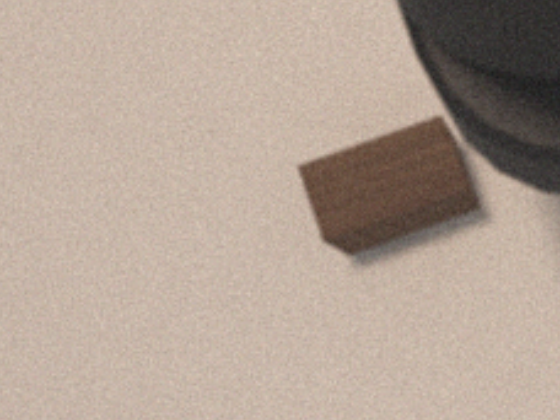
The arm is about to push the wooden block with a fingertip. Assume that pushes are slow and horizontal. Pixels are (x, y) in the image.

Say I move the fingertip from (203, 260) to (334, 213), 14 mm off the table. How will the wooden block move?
It slides along with almost no turn.
